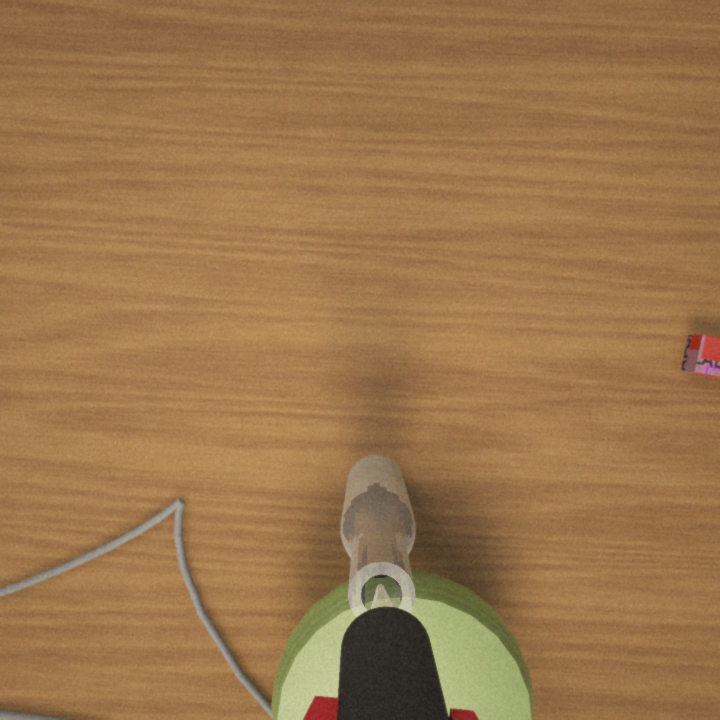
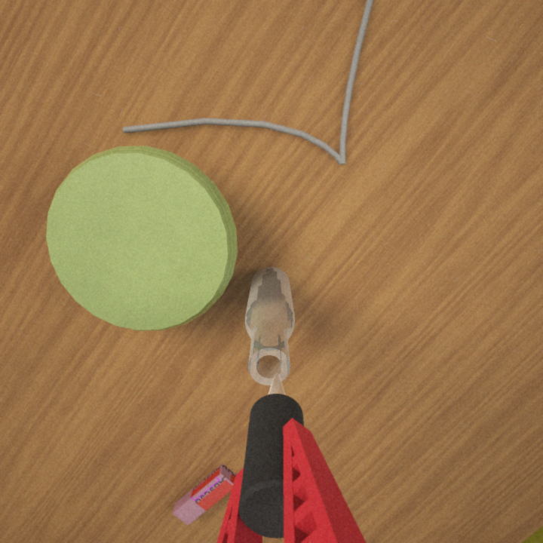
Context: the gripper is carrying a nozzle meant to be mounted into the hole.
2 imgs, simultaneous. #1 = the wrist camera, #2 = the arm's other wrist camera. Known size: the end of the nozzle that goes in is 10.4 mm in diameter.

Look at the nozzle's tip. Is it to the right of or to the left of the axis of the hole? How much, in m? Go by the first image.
Left, 0.0002 m
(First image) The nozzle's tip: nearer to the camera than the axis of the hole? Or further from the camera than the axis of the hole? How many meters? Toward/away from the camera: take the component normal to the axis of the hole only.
Nearer, 0.0038 m
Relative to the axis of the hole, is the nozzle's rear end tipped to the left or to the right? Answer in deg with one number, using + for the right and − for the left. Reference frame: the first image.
1
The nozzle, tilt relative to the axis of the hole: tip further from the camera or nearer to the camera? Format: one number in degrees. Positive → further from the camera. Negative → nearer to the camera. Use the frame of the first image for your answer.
-1
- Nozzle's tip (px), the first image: [380, 588]
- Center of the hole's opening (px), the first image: [381, 595]
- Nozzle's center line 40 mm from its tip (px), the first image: [390, 696]
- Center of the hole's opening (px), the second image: [269, 366]
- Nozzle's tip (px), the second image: [277, 375]
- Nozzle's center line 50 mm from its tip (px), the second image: [275, 468]
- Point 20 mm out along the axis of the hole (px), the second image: [268, 394]
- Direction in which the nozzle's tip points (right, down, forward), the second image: [0.01, -0.28, 0.96]
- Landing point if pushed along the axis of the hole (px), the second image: [276, 370]
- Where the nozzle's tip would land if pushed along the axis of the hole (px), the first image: [380, 581]
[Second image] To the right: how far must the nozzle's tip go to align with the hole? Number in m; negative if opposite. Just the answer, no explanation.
-0.0033
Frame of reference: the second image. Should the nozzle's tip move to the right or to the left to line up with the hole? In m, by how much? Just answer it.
Left, 0.0033 m
